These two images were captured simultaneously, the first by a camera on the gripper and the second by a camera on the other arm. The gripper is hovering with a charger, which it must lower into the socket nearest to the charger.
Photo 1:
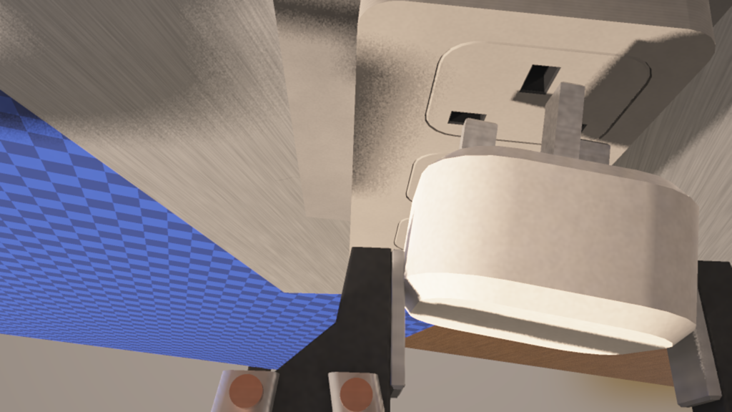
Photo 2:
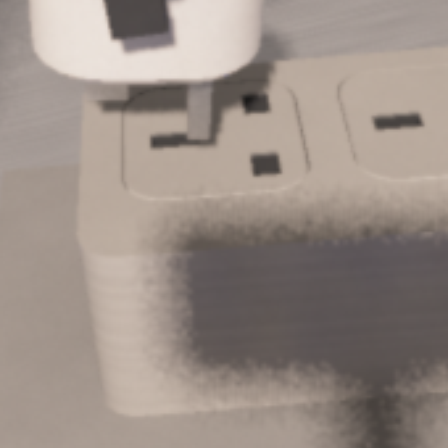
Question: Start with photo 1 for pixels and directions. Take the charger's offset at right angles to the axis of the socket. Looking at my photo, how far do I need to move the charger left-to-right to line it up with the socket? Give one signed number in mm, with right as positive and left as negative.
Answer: -4.1 mm
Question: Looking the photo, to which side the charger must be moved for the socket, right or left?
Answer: Left
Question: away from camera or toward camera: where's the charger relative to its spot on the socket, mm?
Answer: toward camera, 11.4 mm
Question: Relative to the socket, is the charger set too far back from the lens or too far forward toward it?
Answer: Too far forward toward the lens, 11.4 mm.
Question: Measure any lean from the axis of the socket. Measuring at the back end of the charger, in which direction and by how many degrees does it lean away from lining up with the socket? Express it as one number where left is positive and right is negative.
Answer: +6°
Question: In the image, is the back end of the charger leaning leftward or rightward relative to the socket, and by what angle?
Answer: Leftward, 6°
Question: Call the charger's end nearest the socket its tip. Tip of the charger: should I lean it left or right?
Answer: Left.
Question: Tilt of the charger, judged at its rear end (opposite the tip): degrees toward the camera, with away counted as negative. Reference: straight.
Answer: -3°
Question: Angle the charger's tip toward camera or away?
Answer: away
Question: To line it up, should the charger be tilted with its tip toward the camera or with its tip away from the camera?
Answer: Tilt it 3° with its tip away from the camera.
